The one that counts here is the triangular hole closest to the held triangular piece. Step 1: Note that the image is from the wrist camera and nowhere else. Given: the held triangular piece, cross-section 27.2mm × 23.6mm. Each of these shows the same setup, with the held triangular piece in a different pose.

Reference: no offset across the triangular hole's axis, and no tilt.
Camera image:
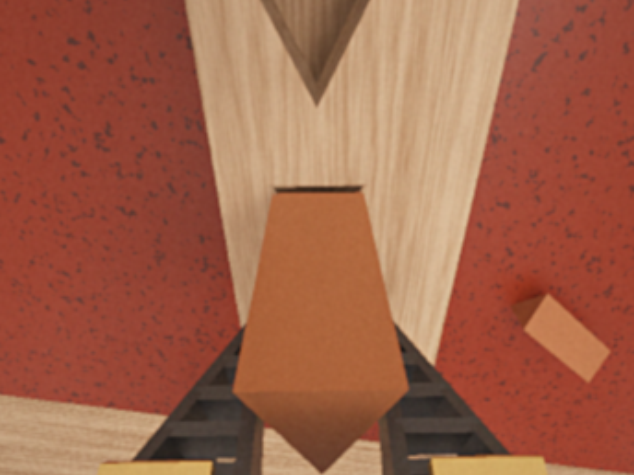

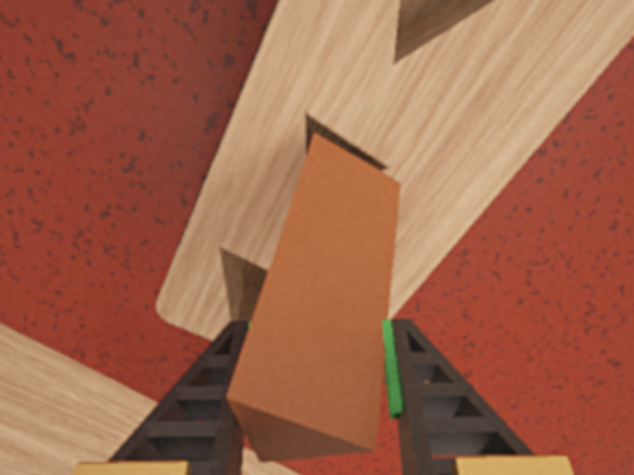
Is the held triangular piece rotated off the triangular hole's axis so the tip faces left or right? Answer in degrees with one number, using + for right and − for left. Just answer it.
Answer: +12.9
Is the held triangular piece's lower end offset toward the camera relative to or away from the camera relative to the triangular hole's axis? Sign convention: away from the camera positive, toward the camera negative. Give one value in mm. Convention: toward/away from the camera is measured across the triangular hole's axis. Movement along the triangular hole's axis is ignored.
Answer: +2
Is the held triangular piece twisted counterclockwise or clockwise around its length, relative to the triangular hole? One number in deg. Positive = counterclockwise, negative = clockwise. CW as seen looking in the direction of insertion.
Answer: +3.9
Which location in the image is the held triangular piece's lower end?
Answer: (345, 181)
